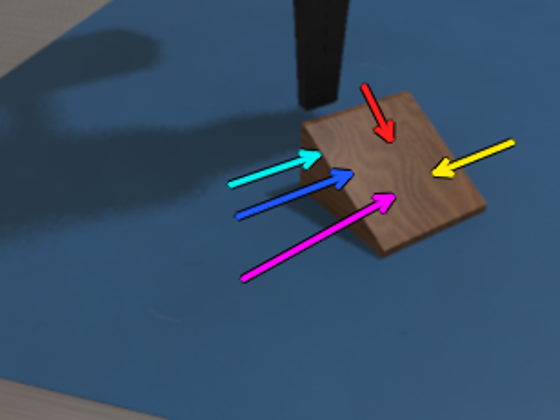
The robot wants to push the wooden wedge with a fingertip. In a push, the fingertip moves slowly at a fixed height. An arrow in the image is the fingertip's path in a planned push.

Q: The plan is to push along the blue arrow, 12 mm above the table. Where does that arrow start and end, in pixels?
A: From [238, 216] to [349, 174]

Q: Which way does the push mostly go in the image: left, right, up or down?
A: right

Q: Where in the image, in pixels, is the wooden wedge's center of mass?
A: [383, 169]

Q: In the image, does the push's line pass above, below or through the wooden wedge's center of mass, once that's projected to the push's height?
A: Through it

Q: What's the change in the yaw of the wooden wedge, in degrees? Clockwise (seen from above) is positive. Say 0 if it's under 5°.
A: 0
